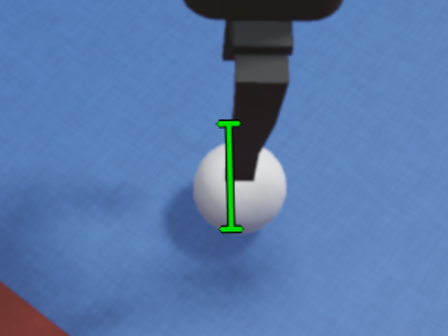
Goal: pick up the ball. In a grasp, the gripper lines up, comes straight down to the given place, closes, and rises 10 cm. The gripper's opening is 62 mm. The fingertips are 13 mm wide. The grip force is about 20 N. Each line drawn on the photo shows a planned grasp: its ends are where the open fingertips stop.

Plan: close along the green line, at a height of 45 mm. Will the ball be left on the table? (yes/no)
yes
